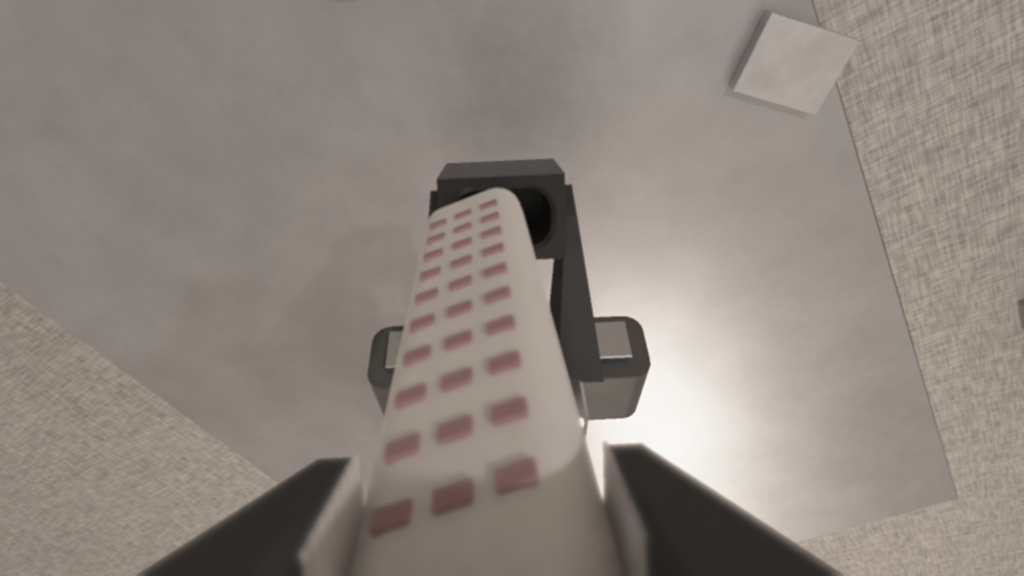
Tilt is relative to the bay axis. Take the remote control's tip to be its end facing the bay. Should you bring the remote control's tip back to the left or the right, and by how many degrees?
The right, 2°
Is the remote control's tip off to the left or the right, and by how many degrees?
The left, 2°
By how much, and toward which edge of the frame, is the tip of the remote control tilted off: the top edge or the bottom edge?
5° toward the top edge
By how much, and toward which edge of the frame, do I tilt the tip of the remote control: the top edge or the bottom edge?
5° toward the bottom edge
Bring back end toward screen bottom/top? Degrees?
Toward screen top, 5°
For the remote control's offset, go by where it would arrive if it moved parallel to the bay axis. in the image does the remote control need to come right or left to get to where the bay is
right
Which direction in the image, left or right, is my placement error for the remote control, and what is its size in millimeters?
Left, 9 mm
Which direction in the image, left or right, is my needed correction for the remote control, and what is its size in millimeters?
Right, 9 mm
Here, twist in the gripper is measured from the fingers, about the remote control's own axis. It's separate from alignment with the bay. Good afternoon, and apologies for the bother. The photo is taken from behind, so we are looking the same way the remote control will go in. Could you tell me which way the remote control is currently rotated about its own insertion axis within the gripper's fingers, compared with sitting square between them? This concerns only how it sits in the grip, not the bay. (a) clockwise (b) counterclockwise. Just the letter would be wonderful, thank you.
b
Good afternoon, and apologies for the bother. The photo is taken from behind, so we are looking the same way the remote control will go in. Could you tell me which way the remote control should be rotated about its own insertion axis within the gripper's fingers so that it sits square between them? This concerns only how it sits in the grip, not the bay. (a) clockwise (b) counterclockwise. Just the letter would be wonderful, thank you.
a
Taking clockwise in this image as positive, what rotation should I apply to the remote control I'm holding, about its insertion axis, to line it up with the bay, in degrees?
+19°
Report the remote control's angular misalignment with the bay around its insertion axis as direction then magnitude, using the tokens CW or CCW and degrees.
CCW 19
